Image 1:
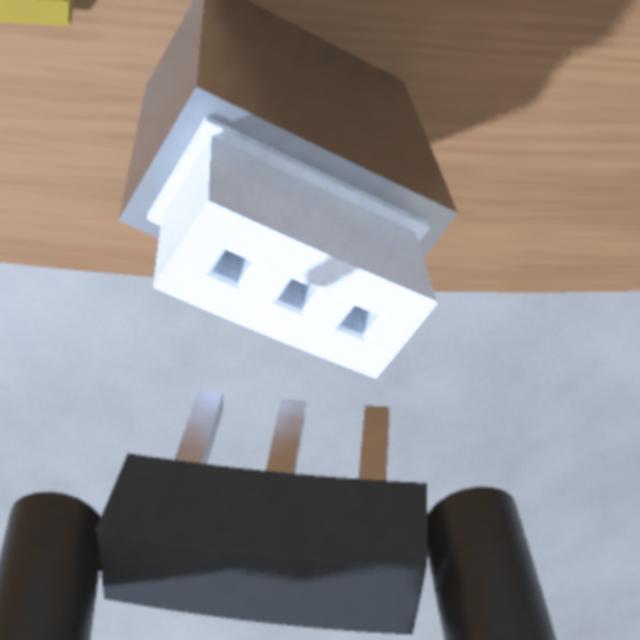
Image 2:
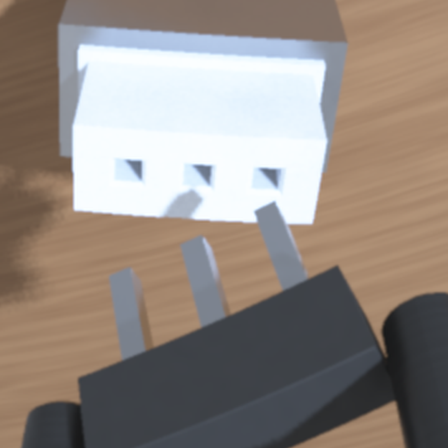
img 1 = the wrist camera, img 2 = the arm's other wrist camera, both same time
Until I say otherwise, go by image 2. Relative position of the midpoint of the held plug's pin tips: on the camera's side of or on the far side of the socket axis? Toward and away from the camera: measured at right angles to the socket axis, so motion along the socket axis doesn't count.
Camera's side
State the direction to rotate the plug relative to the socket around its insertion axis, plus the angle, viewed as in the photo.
clockwise, 29°
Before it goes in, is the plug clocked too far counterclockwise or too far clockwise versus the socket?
counterclockwise
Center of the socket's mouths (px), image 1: (297, 296)
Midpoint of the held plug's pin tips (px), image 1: (292, 409)
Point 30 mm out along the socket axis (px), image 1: (310, 427)
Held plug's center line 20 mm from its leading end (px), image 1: (274, 502)
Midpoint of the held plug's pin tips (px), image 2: (195, 246)
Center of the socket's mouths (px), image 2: (196, 178)
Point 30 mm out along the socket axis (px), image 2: (194, 301)
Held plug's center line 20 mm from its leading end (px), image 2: (223, 345)
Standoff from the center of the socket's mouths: 22 mm
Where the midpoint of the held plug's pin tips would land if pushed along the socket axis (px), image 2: (197, 158)
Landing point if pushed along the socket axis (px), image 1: (285, 315)
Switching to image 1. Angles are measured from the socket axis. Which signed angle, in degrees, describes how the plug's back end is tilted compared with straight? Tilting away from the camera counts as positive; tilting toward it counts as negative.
-7°
